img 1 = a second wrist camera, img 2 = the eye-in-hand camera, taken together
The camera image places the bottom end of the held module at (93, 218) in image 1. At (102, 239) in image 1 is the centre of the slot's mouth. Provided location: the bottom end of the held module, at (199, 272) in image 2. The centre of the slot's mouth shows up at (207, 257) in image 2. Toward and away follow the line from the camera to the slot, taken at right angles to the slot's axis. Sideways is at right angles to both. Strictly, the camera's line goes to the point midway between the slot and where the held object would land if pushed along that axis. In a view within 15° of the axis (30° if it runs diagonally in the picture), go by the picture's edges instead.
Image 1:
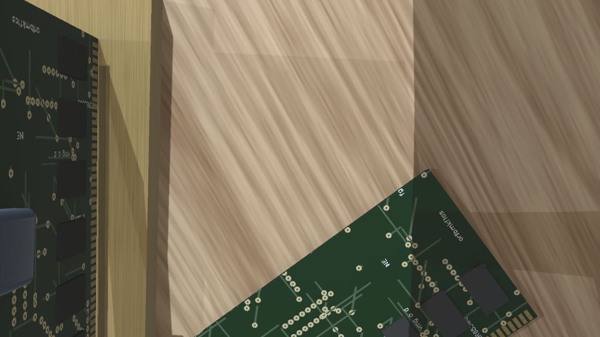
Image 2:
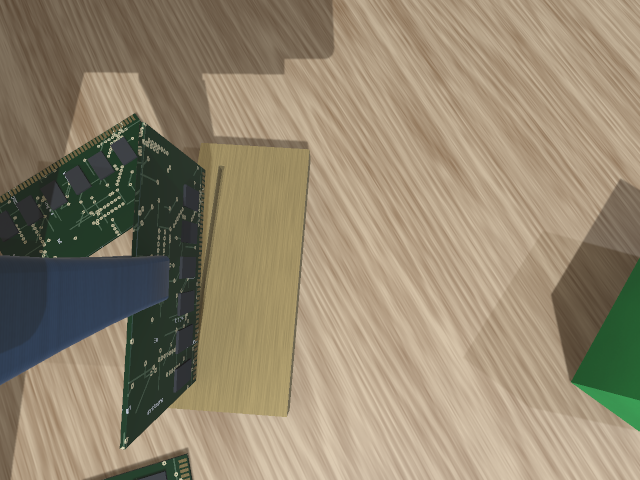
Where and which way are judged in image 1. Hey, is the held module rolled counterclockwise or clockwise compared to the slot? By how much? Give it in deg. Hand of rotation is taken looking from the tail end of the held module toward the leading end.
3° counterclockwise

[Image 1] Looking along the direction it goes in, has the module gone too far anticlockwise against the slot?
Yes
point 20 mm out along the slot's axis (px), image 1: (75, 263)
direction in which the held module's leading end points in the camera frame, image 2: [-0.01, 0.08, 1.00]

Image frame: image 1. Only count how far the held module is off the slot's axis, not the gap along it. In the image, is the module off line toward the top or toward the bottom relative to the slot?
Toward the top

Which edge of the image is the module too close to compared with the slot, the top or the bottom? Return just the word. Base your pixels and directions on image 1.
top
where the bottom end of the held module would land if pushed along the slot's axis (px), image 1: (103, 211)
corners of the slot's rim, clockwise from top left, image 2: (218, 167), (223, 168), (195, 360), (189, 360)
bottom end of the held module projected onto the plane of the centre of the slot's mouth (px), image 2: (204, 274)

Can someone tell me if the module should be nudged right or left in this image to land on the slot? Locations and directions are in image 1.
It should be nudged left.

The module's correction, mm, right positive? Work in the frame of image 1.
-0.7 mm
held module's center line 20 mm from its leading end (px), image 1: (61, 227)

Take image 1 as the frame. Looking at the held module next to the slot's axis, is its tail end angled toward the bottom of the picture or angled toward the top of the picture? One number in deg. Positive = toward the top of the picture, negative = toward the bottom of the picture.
9

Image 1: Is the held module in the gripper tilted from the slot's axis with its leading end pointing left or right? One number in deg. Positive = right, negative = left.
1

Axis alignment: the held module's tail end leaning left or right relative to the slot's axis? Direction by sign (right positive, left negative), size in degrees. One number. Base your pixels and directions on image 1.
-1
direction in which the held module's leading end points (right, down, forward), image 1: [0.03, -0.02, 1.00]
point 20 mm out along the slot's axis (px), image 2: (192, 250)

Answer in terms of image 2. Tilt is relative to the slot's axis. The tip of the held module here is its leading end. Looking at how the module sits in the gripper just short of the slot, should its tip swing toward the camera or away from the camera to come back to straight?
Its tip should swing 4° toward the camera.

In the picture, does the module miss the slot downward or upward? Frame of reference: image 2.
It misses downward in the picture.
